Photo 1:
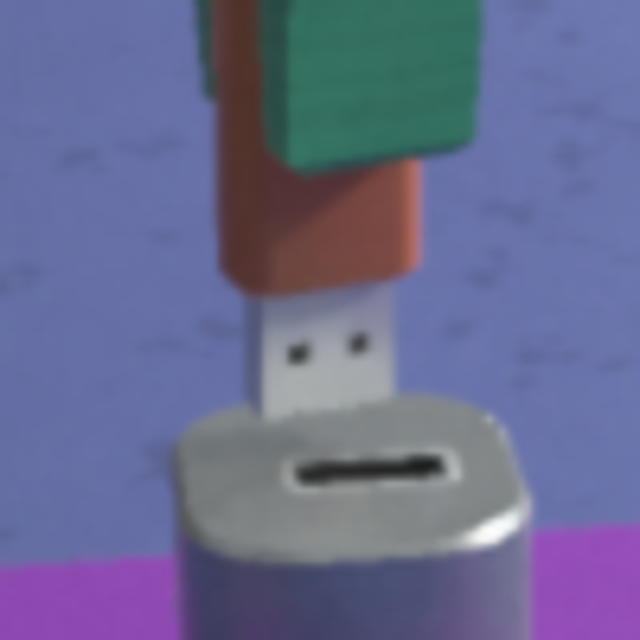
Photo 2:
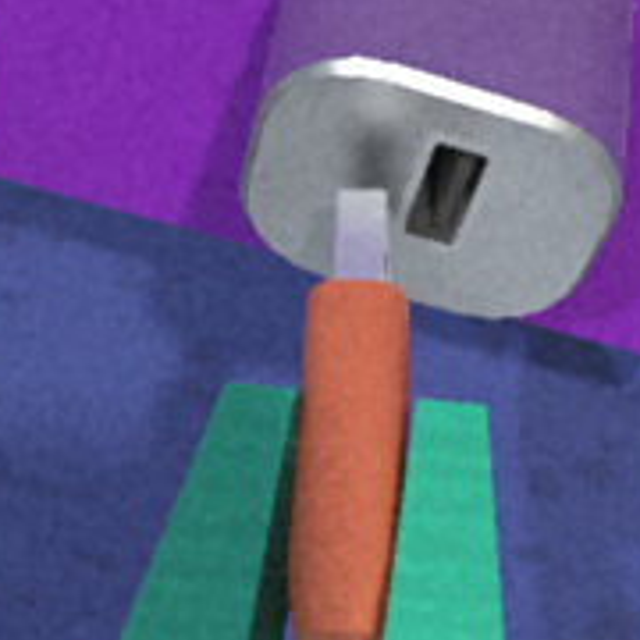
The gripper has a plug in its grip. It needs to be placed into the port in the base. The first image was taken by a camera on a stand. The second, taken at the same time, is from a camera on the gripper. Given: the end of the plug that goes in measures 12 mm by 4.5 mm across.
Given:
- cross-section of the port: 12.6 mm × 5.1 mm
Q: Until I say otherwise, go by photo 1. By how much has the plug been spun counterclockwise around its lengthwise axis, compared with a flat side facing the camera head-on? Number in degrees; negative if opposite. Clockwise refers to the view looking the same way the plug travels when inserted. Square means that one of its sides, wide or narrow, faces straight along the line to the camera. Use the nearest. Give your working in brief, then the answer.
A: Across its leading end, its midline runs from (252,411) to (386,388)
Square to the camera, that would run from (247,400) to (391,399)
So it's rolled about 20° counterclockwise
=> 20
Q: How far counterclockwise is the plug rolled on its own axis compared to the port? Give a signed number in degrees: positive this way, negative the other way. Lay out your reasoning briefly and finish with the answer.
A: Across its leading end, its midline runs from (252,411) to (386,388)
Matched to the port, that would run from (248,403) to (390,396)
So it's rolled about 15° counterclockwise
=> 15
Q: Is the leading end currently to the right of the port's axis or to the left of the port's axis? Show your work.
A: Leading end at (319,399), port at (370,470)
Gap along the axis ≈ 4.1 mm
Pushed straight in, it lands at (321,445)
Its miss has a component of 48.5 px left
Scale that way ≈ 11.97 px/mm
Offset = 48.5 / 11.97 = 4.1 mm
=> Left
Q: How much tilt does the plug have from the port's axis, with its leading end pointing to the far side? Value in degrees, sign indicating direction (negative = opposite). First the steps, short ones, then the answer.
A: If it were straight, the plug would be seen about 68° from end-on
It's seen about 64° from end-on
Its back end leans 68 - 64 = 4° to the near side, so its leading end points to the far side
=> 4
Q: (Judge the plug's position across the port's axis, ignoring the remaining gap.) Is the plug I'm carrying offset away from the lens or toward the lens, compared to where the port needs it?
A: It's offset away from the lens.
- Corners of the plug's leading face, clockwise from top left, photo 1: (243,400), (376,377), (395,399), (261,422)
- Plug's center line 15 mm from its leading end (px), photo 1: (318,236)
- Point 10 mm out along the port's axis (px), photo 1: (367,358)
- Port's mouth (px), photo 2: (444,195)
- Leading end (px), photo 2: (364,234)
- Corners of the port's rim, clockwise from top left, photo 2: (436,140), (490,157), (452,246), (401,231)
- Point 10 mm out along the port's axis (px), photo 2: (433,277)
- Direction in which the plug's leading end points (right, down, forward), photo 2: [-0.03, -0.86, 0.51]
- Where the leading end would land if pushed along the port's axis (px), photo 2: (370,202)
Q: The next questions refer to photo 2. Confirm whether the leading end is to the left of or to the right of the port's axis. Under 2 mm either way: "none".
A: Left
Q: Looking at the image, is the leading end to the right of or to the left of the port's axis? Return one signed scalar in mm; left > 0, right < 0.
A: 6.7
